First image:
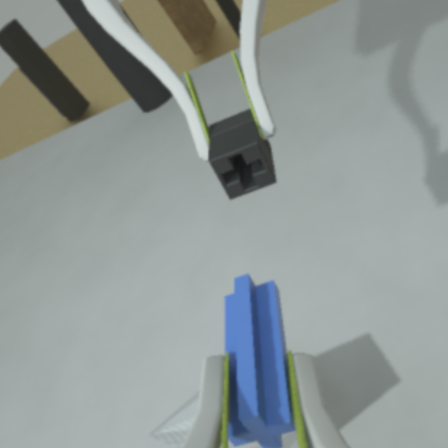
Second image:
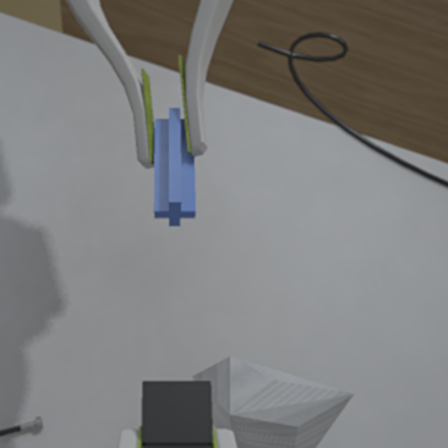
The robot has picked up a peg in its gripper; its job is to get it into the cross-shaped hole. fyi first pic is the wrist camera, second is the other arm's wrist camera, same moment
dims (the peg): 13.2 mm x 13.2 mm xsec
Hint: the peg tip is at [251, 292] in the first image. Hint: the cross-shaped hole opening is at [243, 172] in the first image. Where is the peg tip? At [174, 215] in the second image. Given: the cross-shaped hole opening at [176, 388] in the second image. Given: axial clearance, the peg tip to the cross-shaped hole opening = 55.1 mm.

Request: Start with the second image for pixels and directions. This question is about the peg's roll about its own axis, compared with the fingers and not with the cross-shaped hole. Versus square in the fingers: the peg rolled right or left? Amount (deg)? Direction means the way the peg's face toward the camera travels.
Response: 22 deg right

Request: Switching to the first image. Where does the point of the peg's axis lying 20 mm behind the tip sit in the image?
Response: [256, 357]

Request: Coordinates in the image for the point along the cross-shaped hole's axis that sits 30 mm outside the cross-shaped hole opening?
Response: [247, 229]

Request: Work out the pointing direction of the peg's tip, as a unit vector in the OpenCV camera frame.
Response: [-0.04, -0.61, 0.79]

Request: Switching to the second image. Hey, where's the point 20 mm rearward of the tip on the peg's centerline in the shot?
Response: [174, 164]

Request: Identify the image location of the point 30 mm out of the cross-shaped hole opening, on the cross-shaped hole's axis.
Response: [175, 287]

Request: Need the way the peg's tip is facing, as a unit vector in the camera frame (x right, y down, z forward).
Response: [0.00, 0.93, -0.36]

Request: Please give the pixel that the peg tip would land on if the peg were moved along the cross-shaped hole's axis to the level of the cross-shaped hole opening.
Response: [176, 387]

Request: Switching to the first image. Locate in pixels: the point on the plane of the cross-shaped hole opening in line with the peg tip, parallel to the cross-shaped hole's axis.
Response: [242, 171]
